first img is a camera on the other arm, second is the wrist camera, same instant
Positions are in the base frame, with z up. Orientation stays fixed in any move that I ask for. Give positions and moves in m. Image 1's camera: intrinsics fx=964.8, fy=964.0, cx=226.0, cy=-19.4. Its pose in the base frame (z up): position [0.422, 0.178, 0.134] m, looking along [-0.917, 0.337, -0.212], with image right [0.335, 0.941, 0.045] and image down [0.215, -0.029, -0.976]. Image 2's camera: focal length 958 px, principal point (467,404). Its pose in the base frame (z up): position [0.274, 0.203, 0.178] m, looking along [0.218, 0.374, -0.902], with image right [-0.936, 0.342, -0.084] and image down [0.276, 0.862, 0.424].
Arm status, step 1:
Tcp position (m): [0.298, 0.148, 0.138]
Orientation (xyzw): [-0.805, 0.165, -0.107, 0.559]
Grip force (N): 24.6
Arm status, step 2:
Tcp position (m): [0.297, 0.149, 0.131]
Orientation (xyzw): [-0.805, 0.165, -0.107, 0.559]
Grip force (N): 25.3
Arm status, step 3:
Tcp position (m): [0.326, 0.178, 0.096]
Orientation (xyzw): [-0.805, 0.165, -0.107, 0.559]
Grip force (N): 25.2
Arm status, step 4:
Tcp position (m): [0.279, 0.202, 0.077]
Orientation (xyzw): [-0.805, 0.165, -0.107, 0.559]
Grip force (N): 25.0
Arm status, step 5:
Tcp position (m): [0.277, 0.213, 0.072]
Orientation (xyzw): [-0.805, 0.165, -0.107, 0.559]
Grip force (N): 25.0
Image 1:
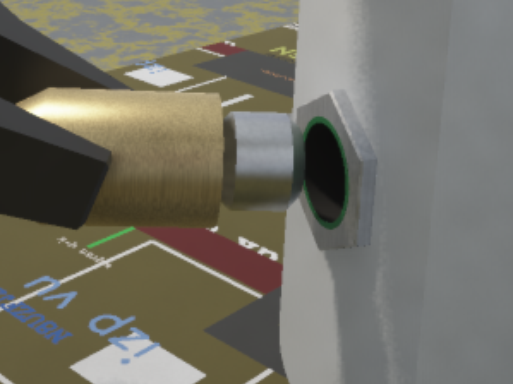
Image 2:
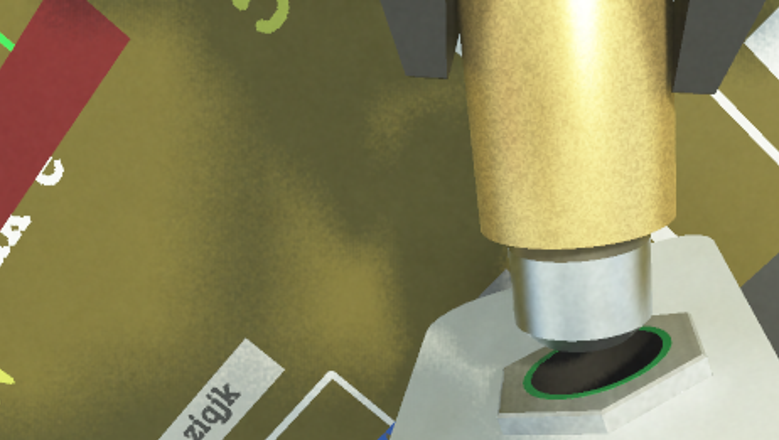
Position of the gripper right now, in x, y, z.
[0.277, 0.213, 0.072]
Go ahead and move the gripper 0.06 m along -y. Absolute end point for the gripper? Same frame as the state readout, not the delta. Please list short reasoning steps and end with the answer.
Now at [0.277, 0.213, 0.072]
Move by [0.000, -0.060, 0.000]
x: 0.277 + 0.000 = 0.277
y: 0.213 - 0.060 = 0.153
z: 0.072 + 0.000 = 0.072
Answer: [0.277, 0.153, 0.072]
